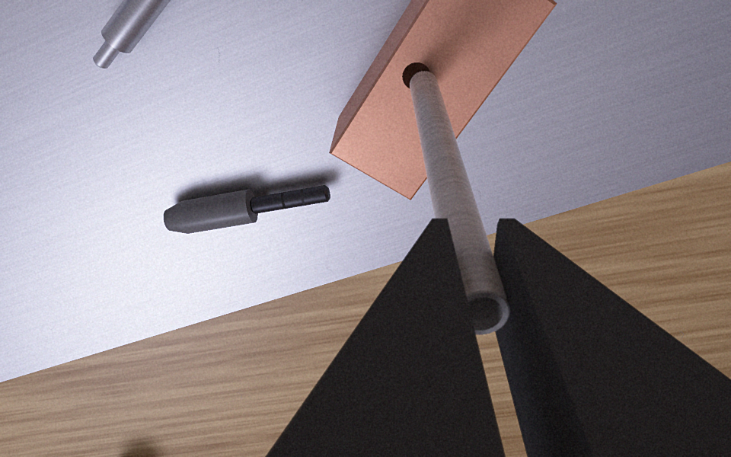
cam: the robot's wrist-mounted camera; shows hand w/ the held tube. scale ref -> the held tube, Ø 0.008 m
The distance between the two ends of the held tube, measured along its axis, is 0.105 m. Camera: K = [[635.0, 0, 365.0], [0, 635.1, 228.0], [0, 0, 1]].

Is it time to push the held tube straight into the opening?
No. Swing the held tube's tail end 3° left, pivoting on its tip. Shift the held tube 0.2 cm left and 0.1 cm towards the camera. Then slide it straight in.
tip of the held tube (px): (423, 84)
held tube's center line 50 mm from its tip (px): (441, 156)
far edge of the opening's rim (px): (417, 90)
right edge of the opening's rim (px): (430, 75)
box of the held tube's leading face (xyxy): [409, 71, 437, 98]
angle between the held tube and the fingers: 0°
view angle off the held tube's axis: 18°
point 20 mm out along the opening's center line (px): (417, 99)
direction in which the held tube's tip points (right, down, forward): [0.00, -0.51, 0.86]
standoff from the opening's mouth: 0.4 cm
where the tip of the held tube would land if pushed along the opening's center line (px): (423, 80)
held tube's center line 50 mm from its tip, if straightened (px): (428, 156)
